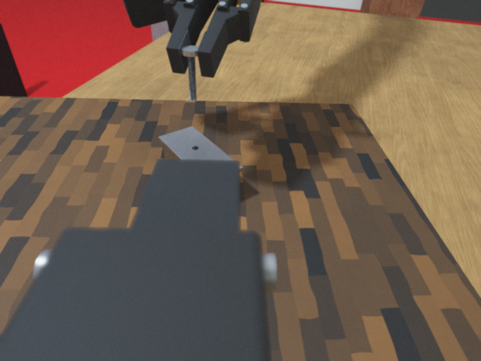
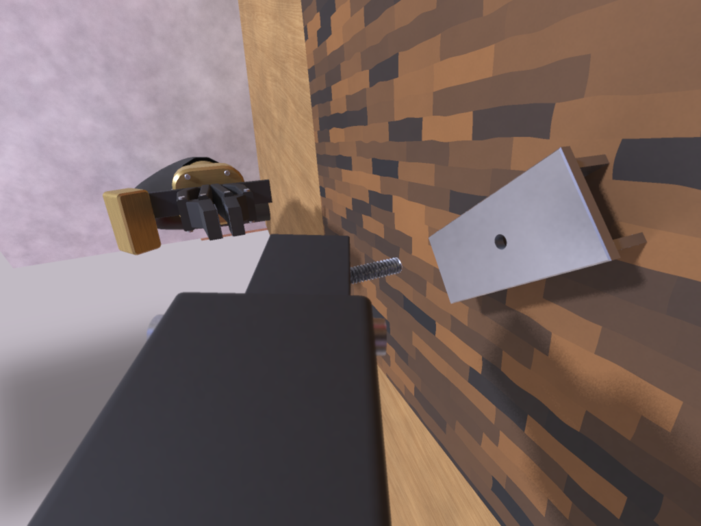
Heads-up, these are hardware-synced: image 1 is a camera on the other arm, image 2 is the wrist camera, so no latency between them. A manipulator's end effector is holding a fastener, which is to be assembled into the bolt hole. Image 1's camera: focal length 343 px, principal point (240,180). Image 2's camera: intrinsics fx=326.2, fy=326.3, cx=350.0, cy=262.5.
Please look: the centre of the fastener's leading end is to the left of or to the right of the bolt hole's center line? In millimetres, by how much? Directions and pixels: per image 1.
0.0 mm
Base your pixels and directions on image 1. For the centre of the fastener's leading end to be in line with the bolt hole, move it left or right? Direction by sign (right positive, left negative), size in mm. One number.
0.0
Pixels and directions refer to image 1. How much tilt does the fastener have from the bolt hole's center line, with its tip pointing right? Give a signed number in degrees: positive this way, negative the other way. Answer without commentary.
0.0
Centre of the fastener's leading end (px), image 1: (193,99)
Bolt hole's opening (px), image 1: (195,147)
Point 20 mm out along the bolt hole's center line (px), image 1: (194,124)
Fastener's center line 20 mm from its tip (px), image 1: (191,71)
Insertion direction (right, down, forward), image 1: [-0.04, 0.78, 0.62]
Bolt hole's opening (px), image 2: (500,241)
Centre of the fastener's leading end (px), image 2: (398,265)
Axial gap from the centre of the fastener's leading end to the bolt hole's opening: 39.8 mm
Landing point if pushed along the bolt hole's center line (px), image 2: (500,241)
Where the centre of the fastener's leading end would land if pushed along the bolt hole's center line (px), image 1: (195,147)
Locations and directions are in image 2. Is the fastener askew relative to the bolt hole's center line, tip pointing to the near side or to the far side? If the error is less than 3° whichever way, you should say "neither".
neither
